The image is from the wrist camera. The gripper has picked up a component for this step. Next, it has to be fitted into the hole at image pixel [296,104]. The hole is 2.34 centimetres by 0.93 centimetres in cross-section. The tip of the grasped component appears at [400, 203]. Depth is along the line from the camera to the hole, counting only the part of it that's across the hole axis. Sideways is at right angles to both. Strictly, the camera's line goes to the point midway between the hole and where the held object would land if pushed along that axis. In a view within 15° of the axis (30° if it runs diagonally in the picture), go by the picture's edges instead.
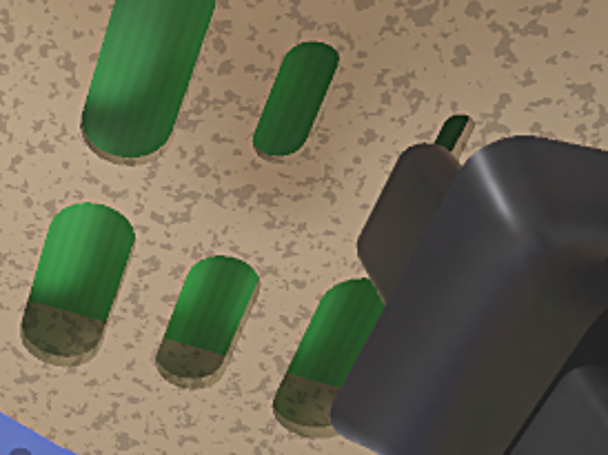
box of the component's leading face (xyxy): [357, 142, 445, 260]
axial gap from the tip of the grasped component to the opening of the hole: 20 mm
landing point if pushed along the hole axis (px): [356, 119]
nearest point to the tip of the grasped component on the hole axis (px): [328, 185]
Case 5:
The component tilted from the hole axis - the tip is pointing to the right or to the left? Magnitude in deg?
left, 6.2°
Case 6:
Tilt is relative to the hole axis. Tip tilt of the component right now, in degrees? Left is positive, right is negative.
+6.2°
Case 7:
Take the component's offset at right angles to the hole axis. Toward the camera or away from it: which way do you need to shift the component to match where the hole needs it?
Toward
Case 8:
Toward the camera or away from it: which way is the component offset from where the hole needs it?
Away
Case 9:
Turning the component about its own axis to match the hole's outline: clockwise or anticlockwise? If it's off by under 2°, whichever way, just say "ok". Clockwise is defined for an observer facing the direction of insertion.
ok
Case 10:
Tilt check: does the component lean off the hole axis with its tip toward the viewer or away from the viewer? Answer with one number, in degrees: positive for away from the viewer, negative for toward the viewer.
-5.3
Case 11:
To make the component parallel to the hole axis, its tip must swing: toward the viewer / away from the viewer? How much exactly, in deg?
away, 5.3°
